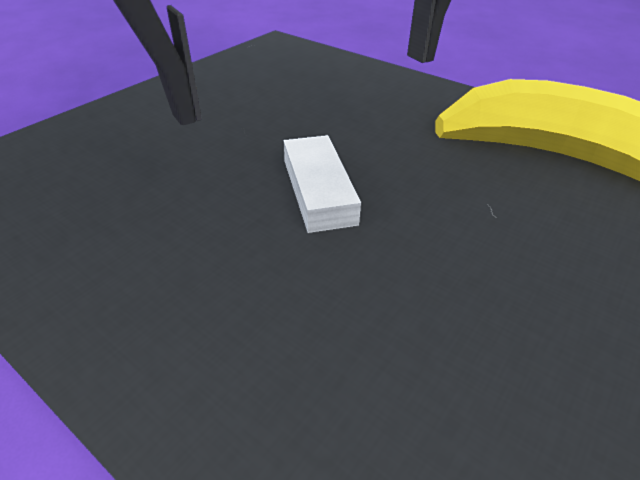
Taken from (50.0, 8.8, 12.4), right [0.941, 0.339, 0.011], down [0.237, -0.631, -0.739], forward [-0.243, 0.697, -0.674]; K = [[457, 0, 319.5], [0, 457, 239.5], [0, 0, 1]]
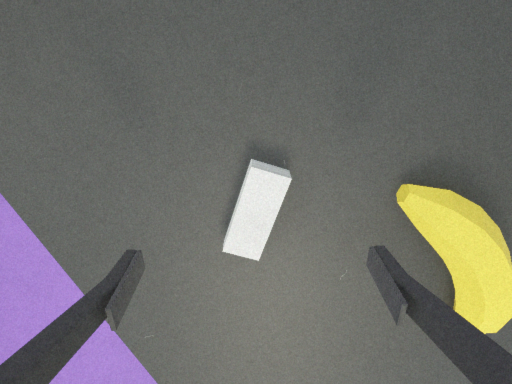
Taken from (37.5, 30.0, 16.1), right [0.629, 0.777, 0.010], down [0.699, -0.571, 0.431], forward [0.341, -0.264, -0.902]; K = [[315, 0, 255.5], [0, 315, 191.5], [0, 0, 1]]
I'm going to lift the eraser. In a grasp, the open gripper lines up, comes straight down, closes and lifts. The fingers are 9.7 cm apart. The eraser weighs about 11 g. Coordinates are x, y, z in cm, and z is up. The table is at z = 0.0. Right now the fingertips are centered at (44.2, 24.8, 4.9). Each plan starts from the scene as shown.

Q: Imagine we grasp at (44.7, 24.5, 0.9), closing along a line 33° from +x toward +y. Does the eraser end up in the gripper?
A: Yes.

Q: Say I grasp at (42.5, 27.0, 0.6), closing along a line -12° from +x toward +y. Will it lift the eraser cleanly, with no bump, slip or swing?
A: No

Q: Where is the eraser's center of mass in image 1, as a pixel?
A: (318, 180)

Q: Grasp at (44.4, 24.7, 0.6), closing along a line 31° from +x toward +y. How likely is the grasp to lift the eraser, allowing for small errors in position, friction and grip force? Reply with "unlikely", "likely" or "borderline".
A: likely

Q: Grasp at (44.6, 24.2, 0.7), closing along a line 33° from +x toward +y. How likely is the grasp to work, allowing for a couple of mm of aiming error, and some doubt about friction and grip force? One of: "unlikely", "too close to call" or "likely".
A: likely

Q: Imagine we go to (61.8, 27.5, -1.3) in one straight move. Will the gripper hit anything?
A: Yes

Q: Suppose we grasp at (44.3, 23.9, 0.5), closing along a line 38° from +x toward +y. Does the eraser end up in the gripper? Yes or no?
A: Yes

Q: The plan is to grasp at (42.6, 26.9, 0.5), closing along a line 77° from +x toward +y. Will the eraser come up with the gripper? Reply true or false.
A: false

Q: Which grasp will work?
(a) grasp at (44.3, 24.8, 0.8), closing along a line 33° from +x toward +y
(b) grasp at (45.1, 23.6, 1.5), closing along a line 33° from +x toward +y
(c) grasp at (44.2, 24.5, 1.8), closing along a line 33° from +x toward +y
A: (a)

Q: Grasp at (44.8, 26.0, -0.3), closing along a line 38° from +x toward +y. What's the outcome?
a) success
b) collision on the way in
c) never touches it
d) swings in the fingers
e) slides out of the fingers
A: b
